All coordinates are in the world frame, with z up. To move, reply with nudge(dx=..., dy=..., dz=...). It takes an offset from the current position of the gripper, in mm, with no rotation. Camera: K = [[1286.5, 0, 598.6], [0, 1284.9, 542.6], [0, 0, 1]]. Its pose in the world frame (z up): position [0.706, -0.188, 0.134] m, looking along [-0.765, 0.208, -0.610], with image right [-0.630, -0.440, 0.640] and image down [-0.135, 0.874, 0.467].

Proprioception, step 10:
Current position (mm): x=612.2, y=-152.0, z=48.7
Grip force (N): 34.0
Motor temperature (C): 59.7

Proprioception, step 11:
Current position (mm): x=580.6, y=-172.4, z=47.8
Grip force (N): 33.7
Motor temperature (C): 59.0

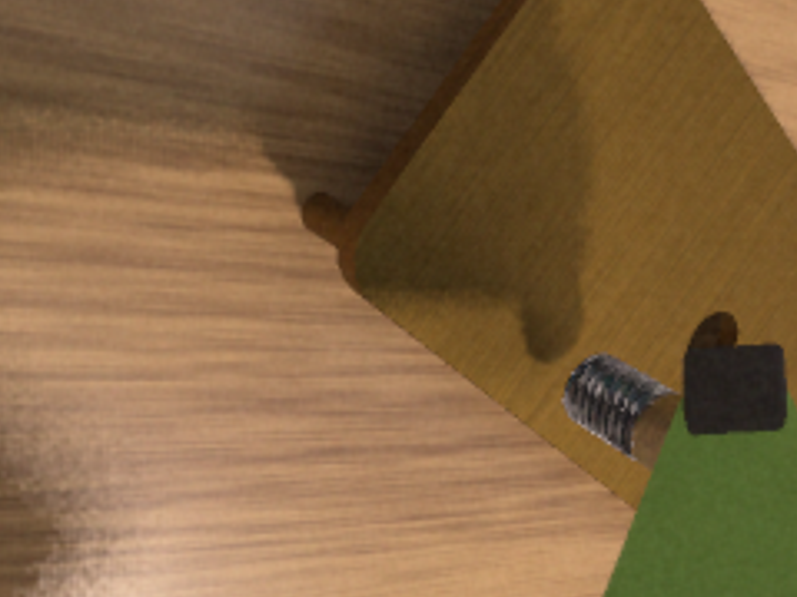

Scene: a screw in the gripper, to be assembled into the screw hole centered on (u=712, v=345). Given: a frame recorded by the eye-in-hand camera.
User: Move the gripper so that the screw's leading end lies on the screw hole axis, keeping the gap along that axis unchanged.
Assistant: nudge(dx=-27.2, dy=-10.8, dz=0.0)
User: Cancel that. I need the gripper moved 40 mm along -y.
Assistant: nudge(dx=0.0, dy=-40.0, dz=0.0)
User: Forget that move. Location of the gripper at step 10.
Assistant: x=612.2, y=-152.0, z=48.7
